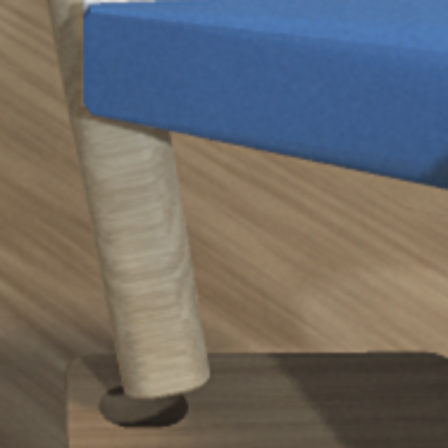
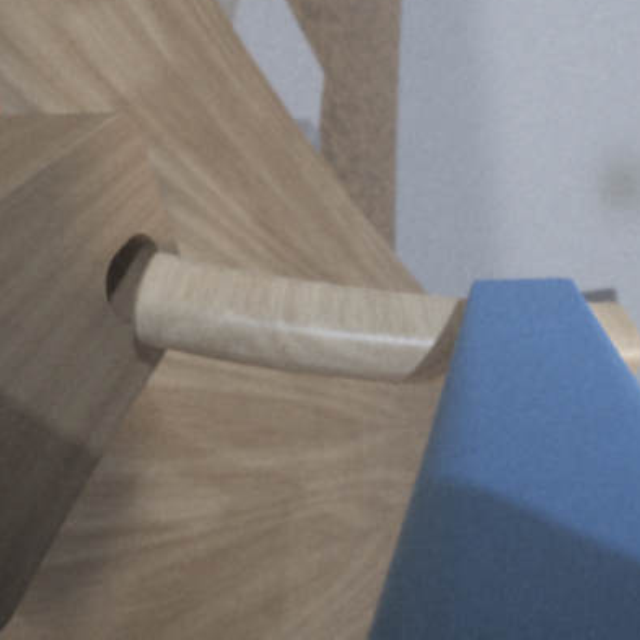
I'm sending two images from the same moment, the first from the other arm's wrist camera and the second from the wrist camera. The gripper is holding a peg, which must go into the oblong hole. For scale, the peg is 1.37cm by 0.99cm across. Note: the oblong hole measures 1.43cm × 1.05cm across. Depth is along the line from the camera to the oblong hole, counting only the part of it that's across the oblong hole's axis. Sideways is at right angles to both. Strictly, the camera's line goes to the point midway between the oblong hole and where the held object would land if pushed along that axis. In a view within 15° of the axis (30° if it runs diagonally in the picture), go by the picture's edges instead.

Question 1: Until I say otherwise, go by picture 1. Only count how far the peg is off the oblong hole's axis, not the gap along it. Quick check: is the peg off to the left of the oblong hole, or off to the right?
It's off to the right.
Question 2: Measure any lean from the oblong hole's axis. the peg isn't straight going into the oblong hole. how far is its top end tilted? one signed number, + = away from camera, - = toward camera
+18.4°
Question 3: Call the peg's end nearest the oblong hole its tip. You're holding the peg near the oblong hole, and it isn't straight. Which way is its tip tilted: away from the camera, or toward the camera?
toward
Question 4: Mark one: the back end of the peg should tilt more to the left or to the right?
right
